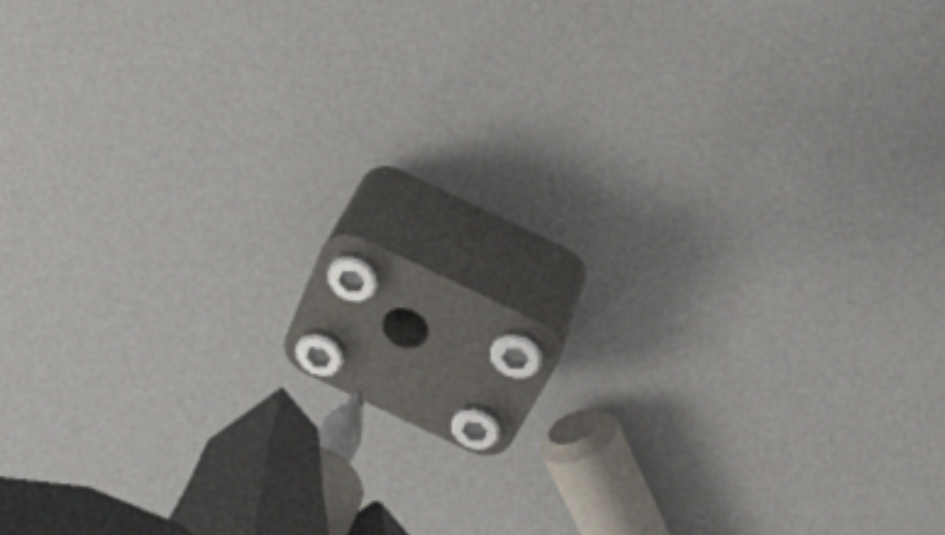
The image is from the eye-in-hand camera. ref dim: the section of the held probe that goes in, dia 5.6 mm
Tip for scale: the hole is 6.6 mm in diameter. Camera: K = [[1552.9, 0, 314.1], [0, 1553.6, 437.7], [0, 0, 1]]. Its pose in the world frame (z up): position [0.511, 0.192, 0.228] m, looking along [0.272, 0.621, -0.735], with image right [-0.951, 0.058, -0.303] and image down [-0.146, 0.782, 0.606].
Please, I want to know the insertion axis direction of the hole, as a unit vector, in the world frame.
[0.00, 0.00, -1.00]

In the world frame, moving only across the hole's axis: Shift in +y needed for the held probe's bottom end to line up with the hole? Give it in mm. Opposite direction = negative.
0.5

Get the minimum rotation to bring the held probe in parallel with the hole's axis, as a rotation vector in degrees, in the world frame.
[1, -1, 0]

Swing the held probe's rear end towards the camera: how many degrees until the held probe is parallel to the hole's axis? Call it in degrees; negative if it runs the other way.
1

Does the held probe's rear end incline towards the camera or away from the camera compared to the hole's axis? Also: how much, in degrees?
away, 1 degree

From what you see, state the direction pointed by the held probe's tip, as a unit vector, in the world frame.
[-0.02, -0.01, -1.00]
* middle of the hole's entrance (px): (405, 328)
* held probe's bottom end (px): (360, 393)
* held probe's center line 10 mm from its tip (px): (336, 441)
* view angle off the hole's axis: 38 degrees
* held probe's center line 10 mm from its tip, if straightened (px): (337, 440)
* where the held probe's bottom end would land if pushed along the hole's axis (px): (394, 323)
